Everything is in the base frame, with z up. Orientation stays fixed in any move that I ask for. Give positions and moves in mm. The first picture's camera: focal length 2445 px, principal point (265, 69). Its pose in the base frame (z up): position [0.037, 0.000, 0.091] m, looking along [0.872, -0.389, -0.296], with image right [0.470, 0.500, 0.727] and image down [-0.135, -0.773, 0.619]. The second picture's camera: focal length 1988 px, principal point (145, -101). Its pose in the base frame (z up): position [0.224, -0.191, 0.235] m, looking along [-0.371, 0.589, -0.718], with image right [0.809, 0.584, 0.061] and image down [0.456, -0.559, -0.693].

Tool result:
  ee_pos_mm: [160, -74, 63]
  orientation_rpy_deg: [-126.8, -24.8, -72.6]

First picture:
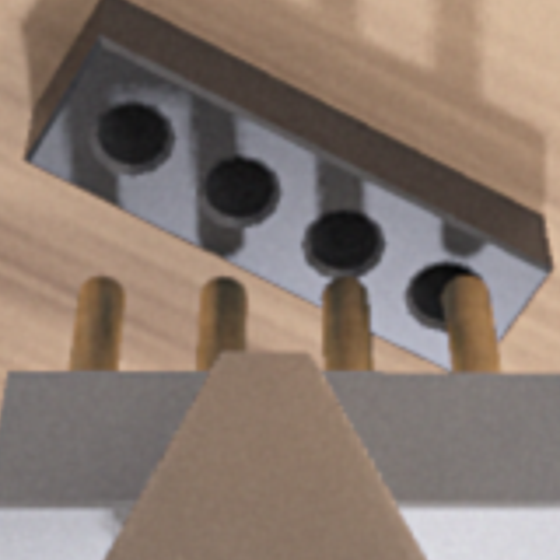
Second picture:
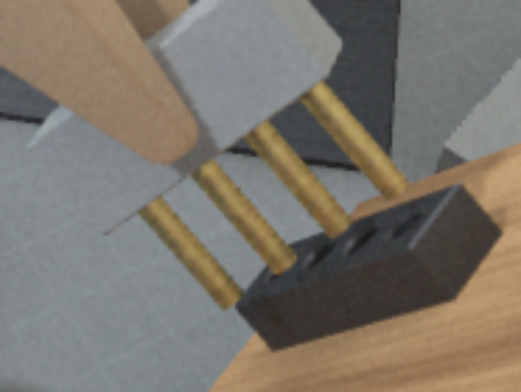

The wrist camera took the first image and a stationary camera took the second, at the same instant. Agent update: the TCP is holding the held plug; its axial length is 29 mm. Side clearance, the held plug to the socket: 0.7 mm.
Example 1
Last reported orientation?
[-126.8, -24.8, -72.6]
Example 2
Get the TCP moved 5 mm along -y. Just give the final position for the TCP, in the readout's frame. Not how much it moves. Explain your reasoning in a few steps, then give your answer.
Now at [160, -74, 63]
Move by [0, -5, 0]
x: 160 + 0 = 160
y: -74 - 5 = -79
z: 63 + 0 = 63
So: [160, -79, 63]
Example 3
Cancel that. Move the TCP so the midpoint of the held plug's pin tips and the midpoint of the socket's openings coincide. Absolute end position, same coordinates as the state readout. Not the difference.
[162, -70, 60]
